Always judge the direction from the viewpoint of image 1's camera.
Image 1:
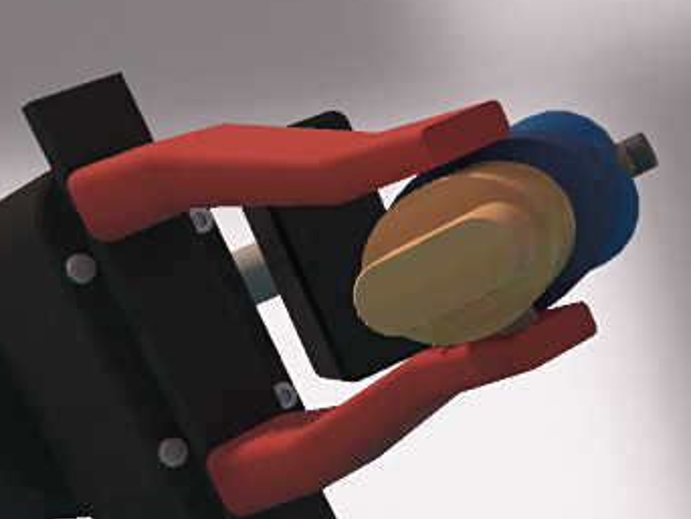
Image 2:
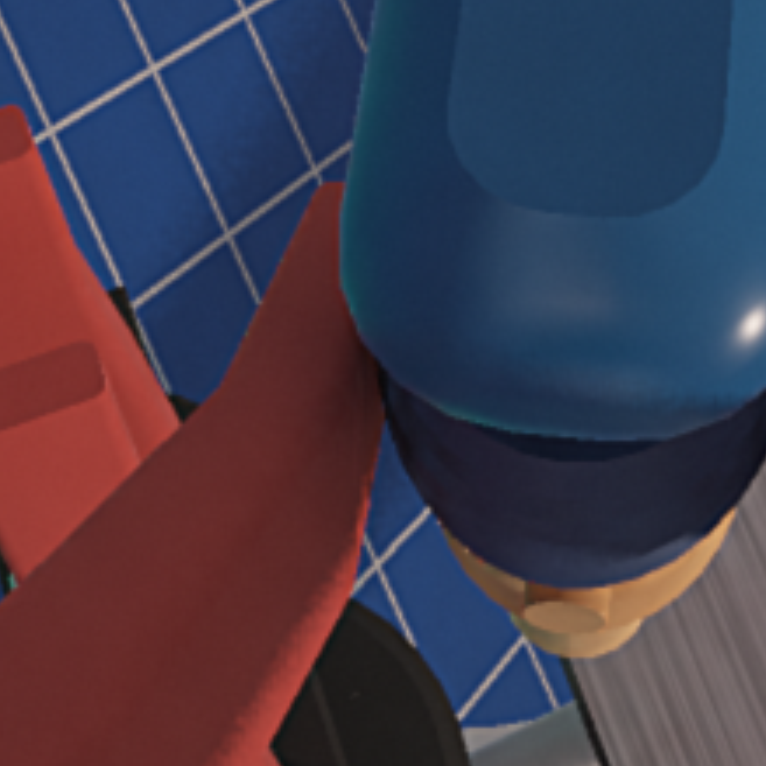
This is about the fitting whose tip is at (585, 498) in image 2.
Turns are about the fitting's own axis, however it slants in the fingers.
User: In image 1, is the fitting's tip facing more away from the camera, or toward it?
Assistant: Toward

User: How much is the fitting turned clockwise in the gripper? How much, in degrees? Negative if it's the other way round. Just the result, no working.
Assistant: -4.4

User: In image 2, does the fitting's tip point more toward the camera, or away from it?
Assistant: Away
